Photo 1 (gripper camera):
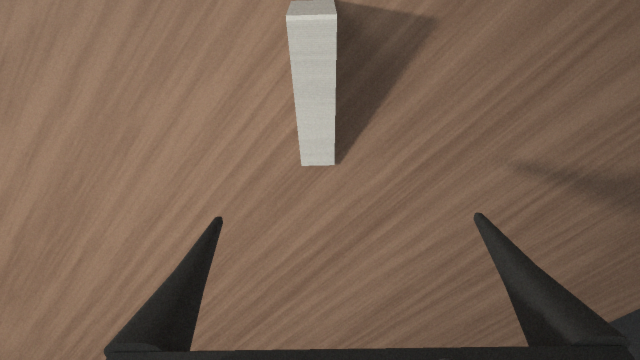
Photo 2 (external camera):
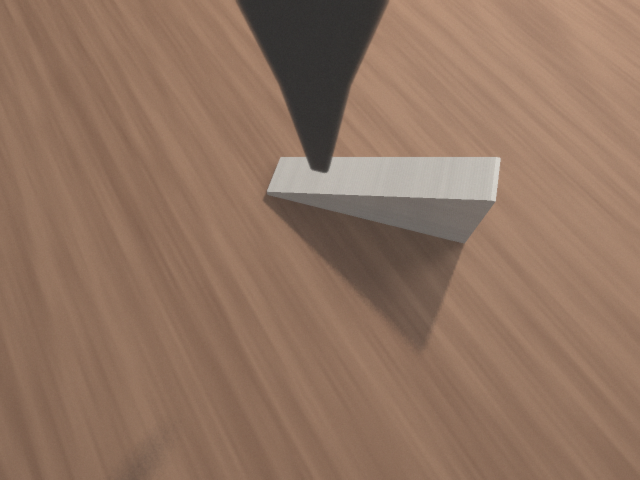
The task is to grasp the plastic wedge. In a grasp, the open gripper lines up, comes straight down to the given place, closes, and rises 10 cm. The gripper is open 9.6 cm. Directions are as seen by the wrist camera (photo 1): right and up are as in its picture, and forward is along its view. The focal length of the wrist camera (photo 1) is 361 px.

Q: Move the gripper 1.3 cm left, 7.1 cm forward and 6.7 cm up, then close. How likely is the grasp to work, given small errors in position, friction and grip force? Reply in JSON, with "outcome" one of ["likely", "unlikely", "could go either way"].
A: {"outcome": "likely"}
